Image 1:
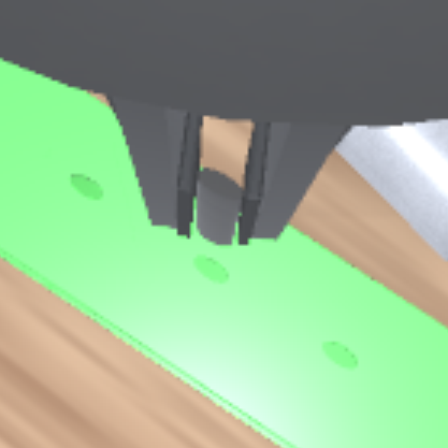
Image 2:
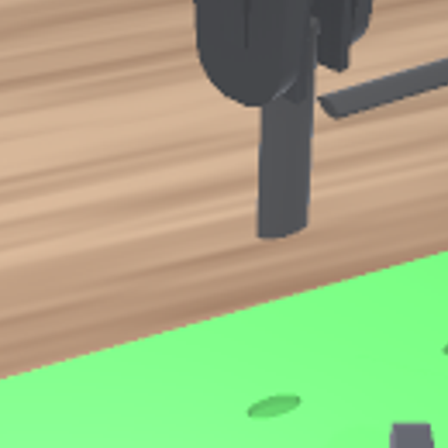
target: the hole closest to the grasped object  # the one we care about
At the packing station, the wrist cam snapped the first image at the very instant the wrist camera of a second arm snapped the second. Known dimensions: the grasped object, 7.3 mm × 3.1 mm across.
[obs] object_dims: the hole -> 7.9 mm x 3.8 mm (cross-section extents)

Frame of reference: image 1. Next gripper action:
Twist the grasped object 3° clockwise, as seen from its tail end. Then guide it straight in.
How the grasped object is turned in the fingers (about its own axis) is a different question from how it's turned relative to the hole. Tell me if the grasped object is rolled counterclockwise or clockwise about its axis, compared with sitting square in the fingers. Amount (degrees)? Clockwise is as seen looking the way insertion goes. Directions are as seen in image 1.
24° clockwise
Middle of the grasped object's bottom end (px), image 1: (214, 234)
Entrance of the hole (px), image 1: (211, 269)
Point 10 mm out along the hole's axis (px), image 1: (212, 259)
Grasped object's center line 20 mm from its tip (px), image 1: (218, 202)
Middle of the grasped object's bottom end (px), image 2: (282, 229)
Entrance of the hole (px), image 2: (274, 406)
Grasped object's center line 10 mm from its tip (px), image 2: (285, 164)
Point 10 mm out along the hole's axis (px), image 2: (276, 350)
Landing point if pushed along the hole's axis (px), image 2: (275, 405)
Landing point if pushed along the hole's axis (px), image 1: (209, 269)
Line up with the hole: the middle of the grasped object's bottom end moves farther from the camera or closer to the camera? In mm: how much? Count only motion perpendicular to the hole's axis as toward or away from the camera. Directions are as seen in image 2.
0 mm
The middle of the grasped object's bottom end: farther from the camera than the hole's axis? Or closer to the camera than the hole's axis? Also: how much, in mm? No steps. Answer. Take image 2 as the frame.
0 mm
